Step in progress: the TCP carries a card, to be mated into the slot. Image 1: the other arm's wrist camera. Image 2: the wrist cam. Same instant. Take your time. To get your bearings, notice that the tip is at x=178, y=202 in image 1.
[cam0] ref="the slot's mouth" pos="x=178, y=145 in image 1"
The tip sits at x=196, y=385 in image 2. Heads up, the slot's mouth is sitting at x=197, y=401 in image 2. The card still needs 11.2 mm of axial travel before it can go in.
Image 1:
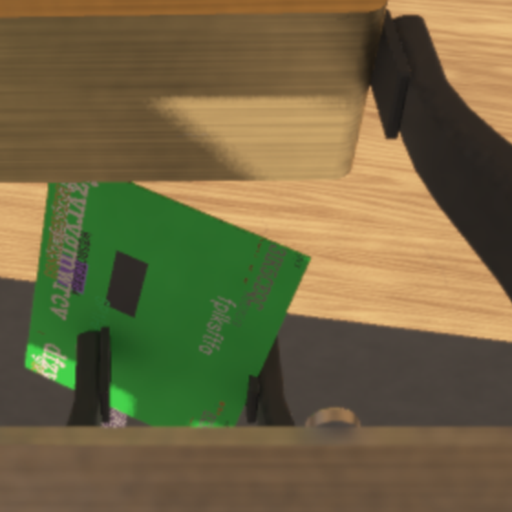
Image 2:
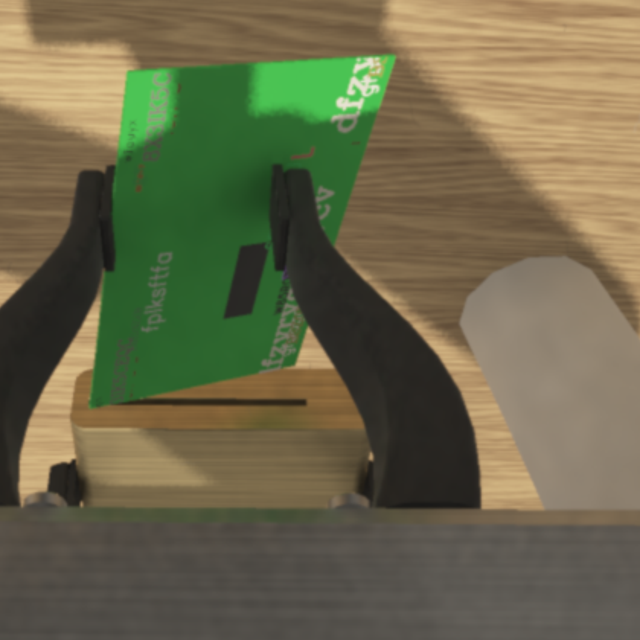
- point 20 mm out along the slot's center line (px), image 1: x=176, y=210
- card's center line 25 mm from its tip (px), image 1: x=158, y=275
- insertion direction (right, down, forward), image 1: [-0.03, -0.71, -0.71]
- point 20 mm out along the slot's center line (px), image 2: x=197, y=345
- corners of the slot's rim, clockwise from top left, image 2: x=89, y=398, x=305, y=398, x=306, y=405, x=89, y=404
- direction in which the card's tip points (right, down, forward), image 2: [-0.13, 0.79, 0.61]
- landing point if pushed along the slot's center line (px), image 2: x=196, y=416
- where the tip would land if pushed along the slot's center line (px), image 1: x=179, y=165
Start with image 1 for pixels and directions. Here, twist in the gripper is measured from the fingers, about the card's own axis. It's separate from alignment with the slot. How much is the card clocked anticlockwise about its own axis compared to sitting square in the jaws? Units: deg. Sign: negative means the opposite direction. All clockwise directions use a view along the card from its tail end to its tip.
+23
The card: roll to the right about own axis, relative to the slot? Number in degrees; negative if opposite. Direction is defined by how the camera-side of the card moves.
-23
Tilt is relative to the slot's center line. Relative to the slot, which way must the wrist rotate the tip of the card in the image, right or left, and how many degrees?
Left, 9 degrees
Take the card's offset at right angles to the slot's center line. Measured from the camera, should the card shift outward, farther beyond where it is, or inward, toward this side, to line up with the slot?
Outward
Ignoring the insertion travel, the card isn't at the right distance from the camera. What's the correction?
Move it farther from the camera.
